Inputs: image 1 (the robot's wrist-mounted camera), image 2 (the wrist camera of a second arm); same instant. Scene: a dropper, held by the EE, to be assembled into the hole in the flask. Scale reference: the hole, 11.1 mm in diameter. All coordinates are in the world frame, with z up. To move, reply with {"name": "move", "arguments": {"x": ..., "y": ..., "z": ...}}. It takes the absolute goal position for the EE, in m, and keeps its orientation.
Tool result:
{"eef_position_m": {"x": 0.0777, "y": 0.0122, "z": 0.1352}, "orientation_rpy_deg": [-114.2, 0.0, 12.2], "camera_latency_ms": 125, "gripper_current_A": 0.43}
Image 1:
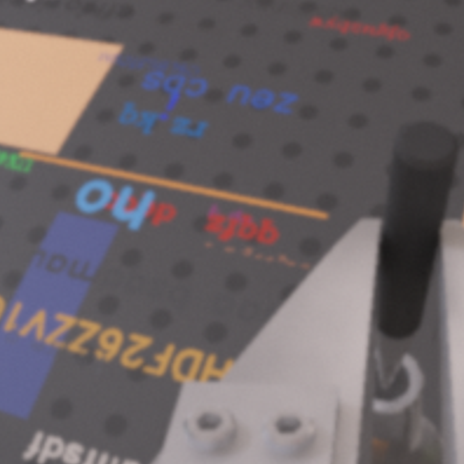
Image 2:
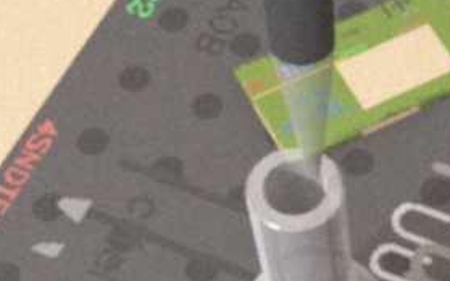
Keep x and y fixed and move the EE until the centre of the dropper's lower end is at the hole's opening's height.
{"name": "move", "arguments": {"x": 0.0777, "y": 0.0122, "z": 0.1307}}
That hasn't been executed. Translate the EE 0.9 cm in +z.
{"name": "move", "arguments": {"x": 0.0777, "y": 0.0122, "z": 0.1442}}
